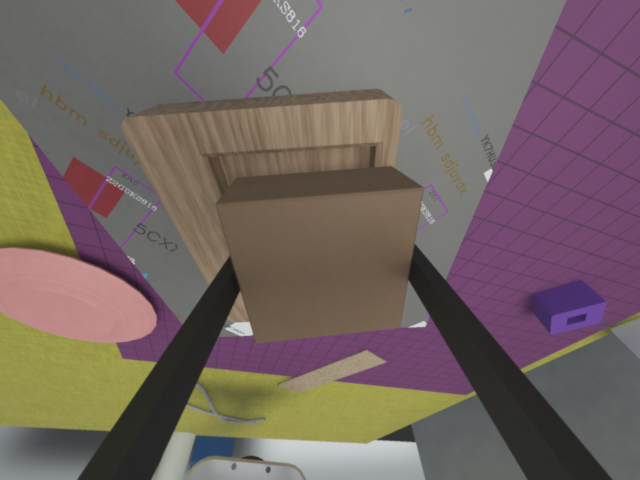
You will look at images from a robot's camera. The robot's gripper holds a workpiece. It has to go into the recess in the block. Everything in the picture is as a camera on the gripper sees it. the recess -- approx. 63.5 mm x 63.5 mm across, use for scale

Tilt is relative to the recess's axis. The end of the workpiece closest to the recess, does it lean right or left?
It leans left.
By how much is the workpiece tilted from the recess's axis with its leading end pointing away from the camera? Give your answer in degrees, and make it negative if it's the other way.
10.5
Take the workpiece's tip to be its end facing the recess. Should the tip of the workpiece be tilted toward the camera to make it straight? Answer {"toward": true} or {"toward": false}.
{"toward": true}
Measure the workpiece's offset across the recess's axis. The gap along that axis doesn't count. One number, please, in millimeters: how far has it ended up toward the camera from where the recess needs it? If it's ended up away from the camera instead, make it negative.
-2.7 mm
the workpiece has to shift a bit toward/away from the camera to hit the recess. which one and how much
toward, 2.7 mm
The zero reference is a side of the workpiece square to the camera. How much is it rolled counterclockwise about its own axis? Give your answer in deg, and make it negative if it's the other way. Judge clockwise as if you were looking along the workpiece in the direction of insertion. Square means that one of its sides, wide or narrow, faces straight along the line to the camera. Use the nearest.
-5.1
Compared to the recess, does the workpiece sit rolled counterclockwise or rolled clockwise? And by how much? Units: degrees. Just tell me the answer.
clockwise, 0.8 degrees
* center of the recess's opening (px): [300, 223]
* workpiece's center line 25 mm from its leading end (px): [325, 273]
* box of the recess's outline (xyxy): [205, 147, 377, 273]
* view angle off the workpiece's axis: 29.7 degrees
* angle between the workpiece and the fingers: 6.2 degrees
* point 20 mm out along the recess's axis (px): [298, 253]
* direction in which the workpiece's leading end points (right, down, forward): [-0.08, -0.50, 0.86]
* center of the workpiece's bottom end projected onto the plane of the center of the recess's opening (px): [319, 228]
